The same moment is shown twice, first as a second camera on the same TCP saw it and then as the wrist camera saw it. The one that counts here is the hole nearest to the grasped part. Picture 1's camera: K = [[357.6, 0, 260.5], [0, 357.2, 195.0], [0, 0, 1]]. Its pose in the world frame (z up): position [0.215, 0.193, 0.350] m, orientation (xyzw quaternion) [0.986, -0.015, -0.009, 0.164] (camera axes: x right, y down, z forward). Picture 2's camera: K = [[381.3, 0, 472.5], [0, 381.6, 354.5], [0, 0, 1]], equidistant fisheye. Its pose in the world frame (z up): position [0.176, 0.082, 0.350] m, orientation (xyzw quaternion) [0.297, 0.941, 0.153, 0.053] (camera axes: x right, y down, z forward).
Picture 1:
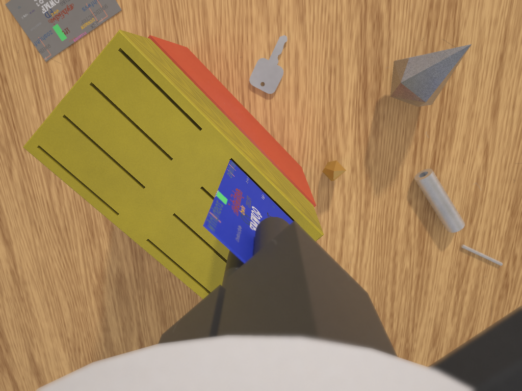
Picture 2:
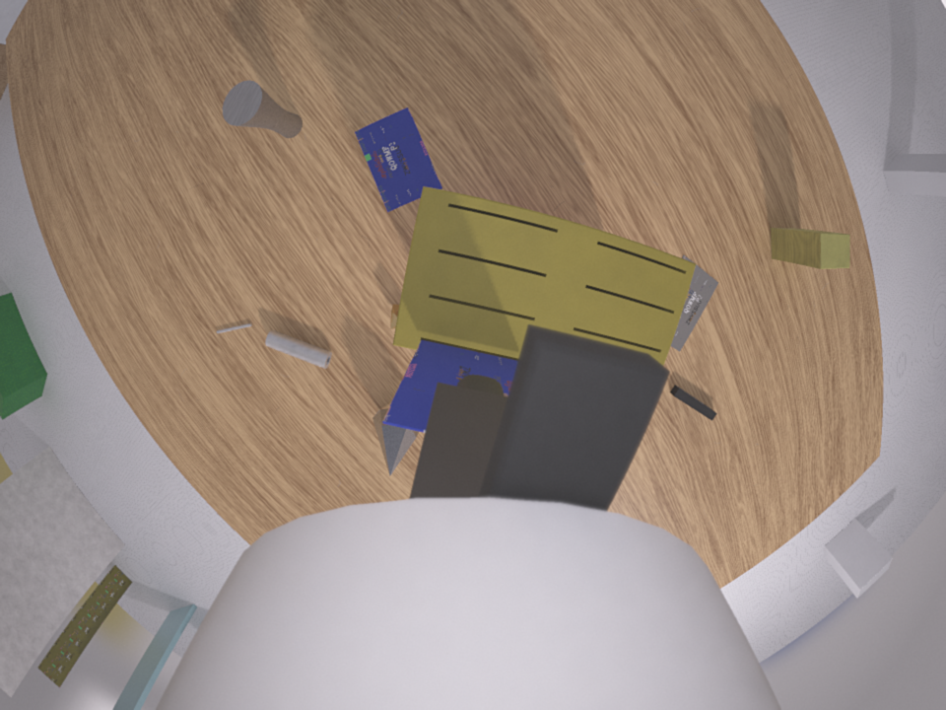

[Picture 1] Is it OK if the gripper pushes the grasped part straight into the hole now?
Yes. It's lined up and straight, so guide it straight in.
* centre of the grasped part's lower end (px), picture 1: [265, 195]
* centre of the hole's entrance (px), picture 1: [265, 193]
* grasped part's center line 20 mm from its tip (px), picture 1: [265, 207]
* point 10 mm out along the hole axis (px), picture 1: [265, 199]
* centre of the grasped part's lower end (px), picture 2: [472, 351]
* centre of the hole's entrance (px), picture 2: [472, 350]
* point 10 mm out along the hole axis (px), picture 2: [472, 356]
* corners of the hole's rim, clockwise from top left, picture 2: [422, 337], [522, 359], [521, 362], [421, 340]
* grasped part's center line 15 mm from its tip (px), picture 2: [472, 361]
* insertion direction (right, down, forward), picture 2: [0.01, -0.32, 0.95]
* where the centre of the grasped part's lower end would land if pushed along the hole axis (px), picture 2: [472, 350]
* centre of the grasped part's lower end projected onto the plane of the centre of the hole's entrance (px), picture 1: [265, 193]
